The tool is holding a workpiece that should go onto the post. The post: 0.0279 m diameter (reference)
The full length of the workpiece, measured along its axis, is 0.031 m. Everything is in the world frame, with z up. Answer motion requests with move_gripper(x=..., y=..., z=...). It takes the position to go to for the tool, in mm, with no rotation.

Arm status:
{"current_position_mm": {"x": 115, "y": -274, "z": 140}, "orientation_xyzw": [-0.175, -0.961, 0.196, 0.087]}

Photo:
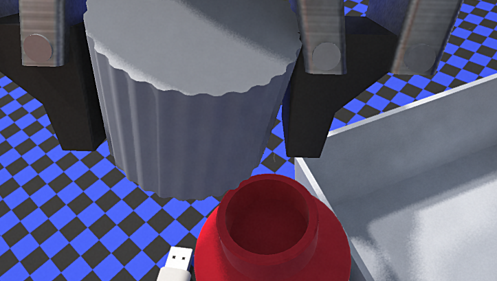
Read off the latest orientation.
[-0.175, -0.961, 0.196, 0.087]

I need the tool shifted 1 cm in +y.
move_gripper(x=115, y=-264, z=140)

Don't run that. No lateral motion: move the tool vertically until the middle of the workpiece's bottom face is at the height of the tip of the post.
move_gripper(x=115, y=-274, z=109)
